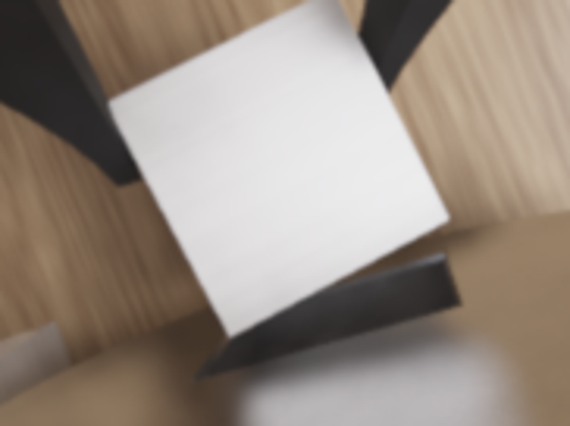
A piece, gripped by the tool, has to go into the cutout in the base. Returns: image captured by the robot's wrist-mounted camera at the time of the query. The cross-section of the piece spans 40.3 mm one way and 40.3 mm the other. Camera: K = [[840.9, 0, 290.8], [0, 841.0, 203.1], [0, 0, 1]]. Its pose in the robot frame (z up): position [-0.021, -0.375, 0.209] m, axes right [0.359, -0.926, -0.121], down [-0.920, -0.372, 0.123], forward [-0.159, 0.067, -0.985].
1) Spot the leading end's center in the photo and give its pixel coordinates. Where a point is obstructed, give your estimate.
(321, 263)
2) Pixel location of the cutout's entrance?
(333, 309)
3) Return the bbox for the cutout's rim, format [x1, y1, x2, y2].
[197, 254, 456, 378]
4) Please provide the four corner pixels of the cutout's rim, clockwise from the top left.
(244, 312), (441, 254), (456, 305), (197, 378)
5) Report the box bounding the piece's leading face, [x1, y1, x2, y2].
[220, 209, 448, 336]
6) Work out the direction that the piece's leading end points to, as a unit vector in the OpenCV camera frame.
[0.46, 0.89, 0.08]
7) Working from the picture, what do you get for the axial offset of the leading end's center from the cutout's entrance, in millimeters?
8.1 mm
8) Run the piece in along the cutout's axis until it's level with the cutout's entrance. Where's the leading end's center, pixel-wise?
(334, 305)
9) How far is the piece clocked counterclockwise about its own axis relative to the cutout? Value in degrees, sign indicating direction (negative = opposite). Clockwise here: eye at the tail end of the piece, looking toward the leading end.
+14.9
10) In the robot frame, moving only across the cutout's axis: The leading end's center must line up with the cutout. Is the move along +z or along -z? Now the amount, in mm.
Hard to tell from this view: probably between 1.0 mm -z and 9.0 mm +z. A closer look or another angle would help.
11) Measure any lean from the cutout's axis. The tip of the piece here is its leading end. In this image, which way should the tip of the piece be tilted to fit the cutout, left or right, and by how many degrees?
Left, 9.3 degrees
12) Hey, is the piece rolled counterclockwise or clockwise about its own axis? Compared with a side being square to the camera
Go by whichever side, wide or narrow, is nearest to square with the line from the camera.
counterclockwise
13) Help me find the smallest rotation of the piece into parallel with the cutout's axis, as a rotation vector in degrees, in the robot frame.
[-1, 1, -9]
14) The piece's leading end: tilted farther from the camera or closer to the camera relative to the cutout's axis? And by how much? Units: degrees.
farther, 0.4 degrees
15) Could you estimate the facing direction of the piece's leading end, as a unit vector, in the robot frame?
[-0.66, -0.75, -0.03]
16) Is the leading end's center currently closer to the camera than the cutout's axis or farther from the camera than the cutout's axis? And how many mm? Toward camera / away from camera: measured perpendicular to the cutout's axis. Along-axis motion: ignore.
Can't tell exactly from this view: probably between 5.0 mm closer and 7.0 mm farther. A closer look or another angle would help.
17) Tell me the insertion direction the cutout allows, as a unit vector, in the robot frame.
[-0.77, -0.63, 0.00]
